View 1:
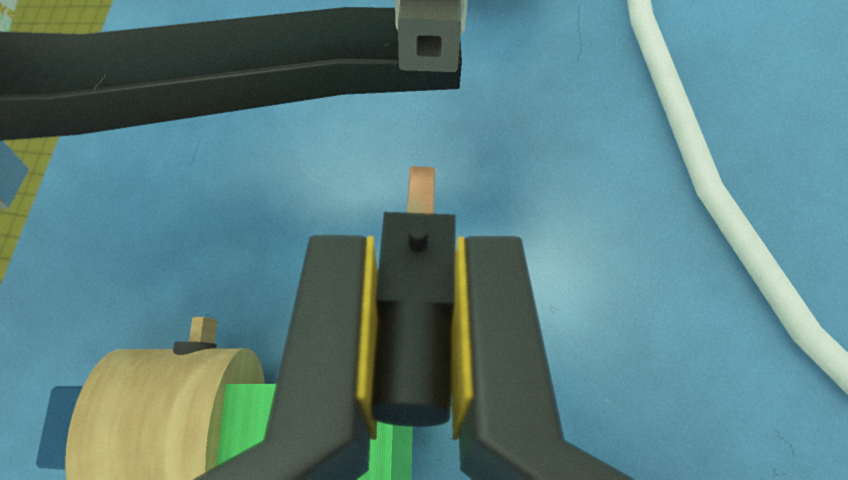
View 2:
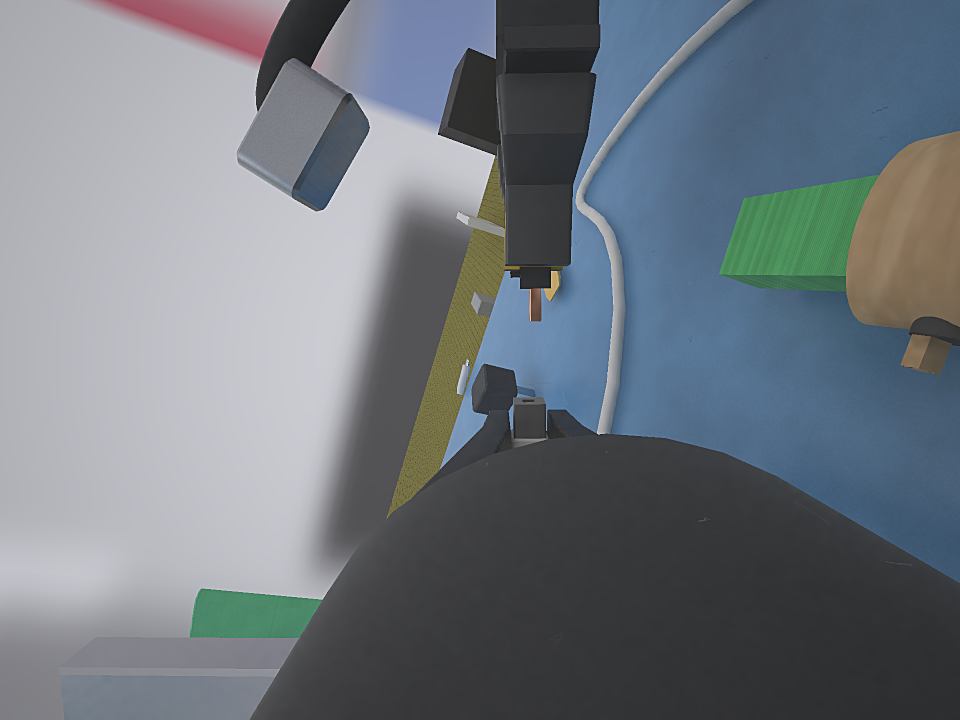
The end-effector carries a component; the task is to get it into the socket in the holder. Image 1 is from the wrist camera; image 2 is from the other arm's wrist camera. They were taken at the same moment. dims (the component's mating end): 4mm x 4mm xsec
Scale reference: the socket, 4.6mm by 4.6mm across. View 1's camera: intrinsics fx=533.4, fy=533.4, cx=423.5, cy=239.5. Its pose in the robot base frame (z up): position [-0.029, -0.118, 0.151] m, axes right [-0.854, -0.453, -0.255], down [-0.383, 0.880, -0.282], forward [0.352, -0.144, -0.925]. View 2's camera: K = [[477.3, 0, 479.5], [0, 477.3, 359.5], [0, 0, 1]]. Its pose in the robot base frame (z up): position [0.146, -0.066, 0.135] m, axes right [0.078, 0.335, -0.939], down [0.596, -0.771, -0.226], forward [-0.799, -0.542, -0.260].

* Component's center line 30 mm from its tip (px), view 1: (413, 355)
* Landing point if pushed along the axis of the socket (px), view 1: (428, 57)
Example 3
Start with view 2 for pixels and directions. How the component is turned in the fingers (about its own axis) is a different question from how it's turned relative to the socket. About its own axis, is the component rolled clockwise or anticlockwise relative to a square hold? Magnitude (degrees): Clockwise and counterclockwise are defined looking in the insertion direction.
0°
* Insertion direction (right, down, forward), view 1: [0.04, -0.84, 0.55]
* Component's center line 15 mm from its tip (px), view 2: (534, 277)
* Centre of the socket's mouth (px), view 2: (528, 400)
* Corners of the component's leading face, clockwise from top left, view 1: (409, 165), (435, 166), (434, 183), (409, 182)
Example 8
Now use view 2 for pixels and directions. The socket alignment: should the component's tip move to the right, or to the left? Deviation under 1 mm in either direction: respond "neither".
Left
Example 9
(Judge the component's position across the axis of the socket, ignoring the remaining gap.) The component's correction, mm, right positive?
-2.5 mm
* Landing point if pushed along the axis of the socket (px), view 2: (535, 400)
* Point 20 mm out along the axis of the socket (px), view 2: (528, 345)
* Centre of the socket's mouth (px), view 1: (428, 46)
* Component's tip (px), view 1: (422, 174)
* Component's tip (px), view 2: (535, 321)
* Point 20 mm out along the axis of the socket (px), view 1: (424, 124)
